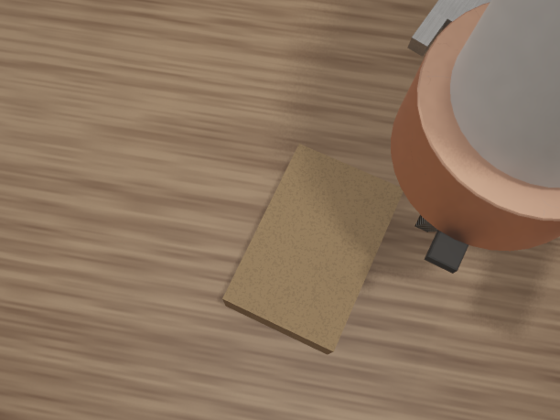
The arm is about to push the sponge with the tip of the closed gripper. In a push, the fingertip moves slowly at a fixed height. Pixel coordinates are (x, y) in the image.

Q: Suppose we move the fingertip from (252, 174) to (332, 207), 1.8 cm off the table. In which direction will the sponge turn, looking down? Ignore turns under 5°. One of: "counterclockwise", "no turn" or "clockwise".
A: clockwise
